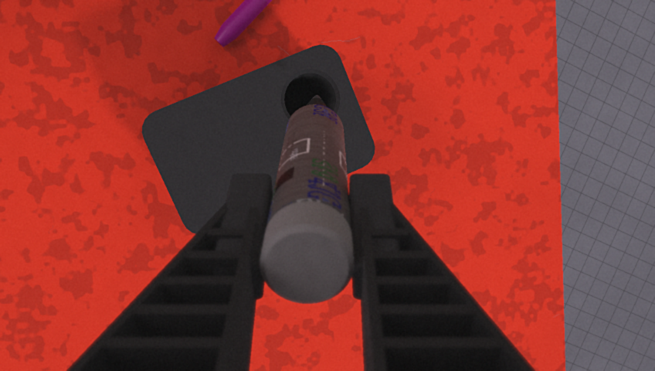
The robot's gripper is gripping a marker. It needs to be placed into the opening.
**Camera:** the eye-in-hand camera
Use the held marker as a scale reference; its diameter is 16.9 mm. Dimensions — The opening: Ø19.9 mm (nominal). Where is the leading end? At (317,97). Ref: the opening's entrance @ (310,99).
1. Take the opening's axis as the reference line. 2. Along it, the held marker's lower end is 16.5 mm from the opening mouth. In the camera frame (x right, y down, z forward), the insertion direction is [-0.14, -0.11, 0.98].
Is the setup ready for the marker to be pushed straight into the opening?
No. Swing the marker's back end 8 degrees to the right and 19 degrees toward the top of the picture, pivoting on its leading end. Then guide it straight in.
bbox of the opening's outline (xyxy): [284, 72, 336, 125]
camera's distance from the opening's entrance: 21.6 cm
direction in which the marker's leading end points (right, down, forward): [0.00, -0.42, 0.91]
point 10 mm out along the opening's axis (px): (313,98)
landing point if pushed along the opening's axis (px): (311,99)
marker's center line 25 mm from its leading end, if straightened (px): (327,93)
